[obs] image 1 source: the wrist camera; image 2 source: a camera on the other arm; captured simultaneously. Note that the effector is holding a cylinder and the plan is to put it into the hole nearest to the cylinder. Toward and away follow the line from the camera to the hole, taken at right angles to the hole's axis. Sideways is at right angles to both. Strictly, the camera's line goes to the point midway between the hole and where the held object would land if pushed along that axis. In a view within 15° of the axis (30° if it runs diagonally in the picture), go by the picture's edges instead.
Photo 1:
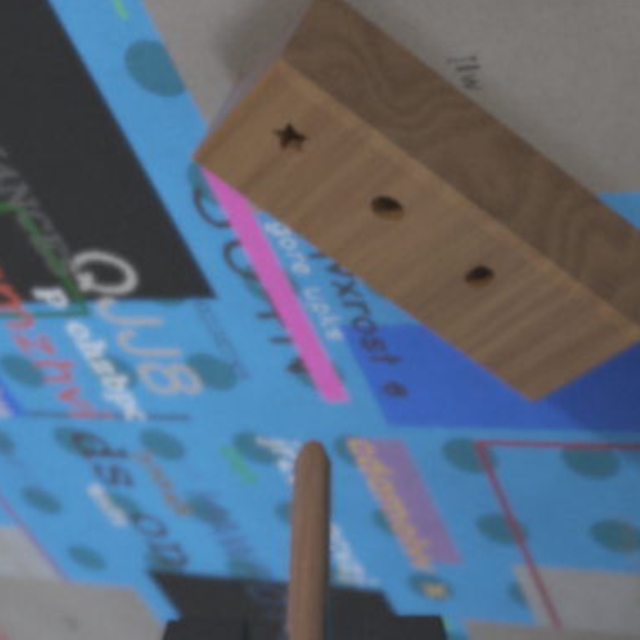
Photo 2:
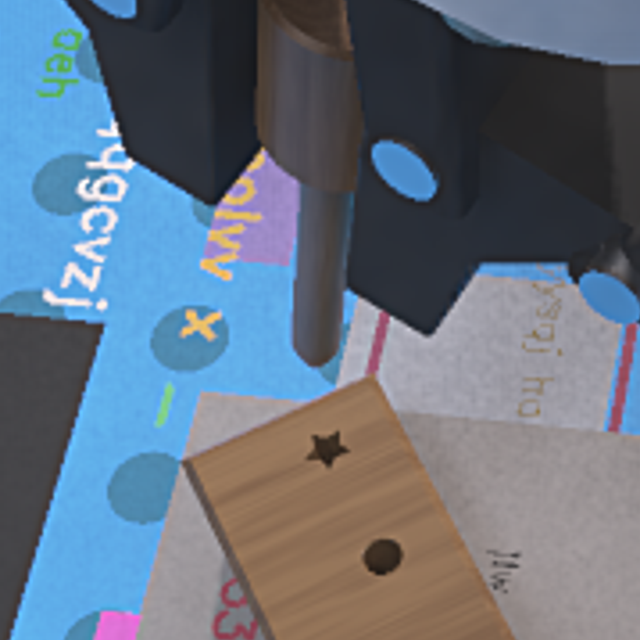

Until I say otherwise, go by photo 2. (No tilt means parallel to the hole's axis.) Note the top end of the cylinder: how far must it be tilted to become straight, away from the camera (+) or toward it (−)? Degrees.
12°
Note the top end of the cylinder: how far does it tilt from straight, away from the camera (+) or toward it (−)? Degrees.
-12°
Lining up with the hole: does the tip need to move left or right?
left
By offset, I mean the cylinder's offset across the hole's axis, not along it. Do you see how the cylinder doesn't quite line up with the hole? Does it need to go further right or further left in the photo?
It needs to go further left.
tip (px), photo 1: (313, 447)
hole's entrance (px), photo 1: (387, 209)
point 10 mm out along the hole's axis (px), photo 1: (365, 260)
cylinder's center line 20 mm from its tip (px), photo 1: (309, 596)
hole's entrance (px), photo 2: (382, 556)
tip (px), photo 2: (314, 356)
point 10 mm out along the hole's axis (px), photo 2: (359, 516)
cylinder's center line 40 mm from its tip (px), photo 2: (337, 72)
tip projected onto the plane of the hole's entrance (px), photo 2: (417, 554)
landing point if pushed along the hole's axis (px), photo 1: (412, 204)
